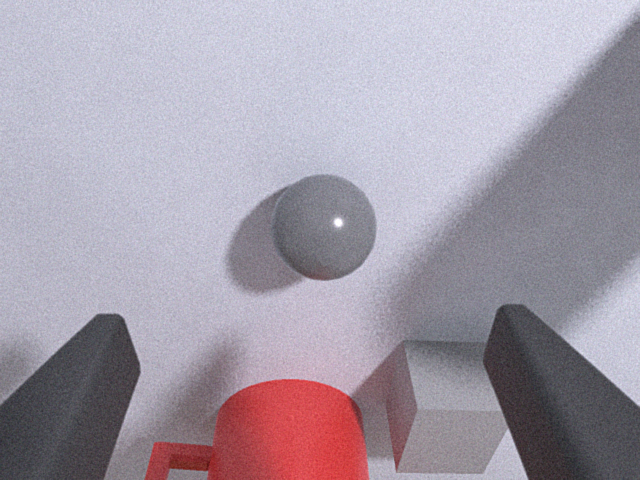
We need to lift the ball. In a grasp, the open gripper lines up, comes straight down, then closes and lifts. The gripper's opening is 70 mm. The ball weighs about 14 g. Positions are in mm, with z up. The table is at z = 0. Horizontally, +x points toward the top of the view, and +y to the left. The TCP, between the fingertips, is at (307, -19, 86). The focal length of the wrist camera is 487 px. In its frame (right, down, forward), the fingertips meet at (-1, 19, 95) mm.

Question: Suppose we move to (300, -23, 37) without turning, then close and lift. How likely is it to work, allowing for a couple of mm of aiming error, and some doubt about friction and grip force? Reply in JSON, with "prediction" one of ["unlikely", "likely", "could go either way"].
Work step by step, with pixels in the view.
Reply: Open fingertips: (198, 223) and (444, 218)
Their height above the table: 37 mm
Way in: clear.
Between the pads: nothing. They close 3 mm short of it.
Answer: {"prediction": "unlikely"}

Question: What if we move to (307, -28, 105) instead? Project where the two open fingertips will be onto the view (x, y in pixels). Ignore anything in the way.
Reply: (153, 426) and (573, 415)

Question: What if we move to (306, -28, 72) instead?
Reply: (192, 291) and (508, 284)
